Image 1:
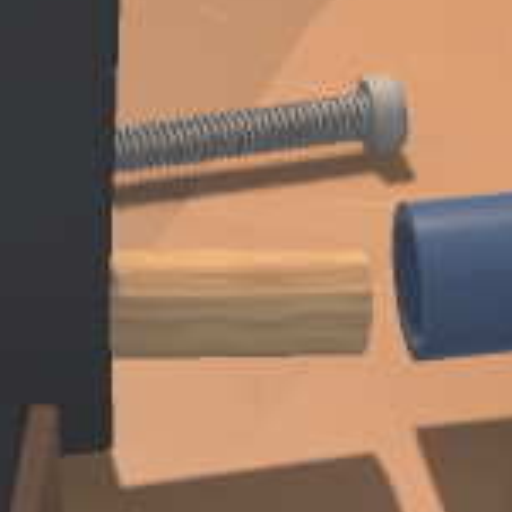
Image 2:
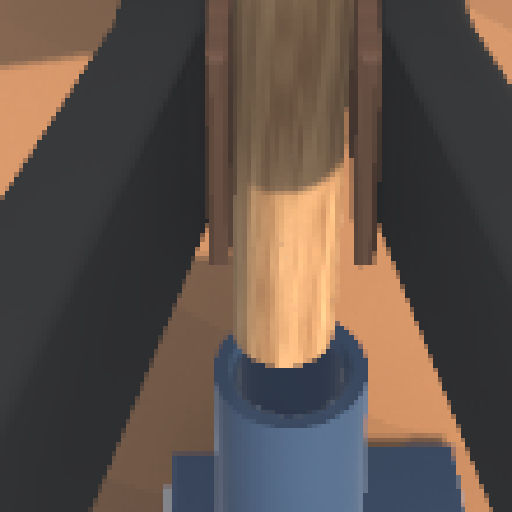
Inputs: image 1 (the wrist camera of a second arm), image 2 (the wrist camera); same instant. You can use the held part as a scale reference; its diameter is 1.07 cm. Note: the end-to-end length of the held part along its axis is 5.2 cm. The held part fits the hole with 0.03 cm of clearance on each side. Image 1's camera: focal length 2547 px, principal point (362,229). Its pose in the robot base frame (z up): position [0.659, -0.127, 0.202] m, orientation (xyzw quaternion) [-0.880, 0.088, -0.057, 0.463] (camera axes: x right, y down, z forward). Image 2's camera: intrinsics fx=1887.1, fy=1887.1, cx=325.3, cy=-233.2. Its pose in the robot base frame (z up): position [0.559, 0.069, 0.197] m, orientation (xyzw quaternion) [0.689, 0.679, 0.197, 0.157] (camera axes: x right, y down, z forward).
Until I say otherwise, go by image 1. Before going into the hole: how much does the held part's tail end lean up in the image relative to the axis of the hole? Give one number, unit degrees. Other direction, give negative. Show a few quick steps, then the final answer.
Leading end at (361,301)
20 mm back along its center line: (161,304)
If it were straight, that would be at (161,321)
The difference has a component of 17.6 px up in the image
At about 10.14 px/mm, that's 17.6 / 10.14 = 1.7 mm
Its tail end leans asin(1.7 / 20) = 5° that way, so its leading end points down in the image
=> 5

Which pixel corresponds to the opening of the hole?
(408,282)

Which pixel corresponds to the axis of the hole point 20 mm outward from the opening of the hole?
(209,302)

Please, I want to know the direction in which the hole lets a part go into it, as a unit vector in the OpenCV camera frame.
[0.98, -0.10, 0.17]

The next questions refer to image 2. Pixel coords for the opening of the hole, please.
(290,367)

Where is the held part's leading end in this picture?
(283,324)

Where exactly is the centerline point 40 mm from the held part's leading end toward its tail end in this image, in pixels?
(293,37)

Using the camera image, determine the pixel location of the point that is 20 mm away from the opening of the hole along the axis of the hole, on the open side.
(291,222)

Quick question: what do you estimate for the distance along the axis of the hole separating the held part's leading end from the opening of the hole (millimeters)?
4.9 mm

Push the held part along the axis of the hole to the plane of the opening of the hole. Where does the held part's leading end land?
(283,359)

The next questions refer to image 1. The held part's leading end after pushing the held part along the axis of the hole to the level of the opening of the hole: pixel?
(409,296)

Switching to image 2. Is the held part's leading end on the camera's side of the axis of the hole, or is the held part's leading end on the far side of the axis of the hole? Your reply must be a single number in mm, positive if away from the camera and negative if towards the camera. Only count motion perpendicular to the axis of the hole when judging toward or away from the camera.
1.2
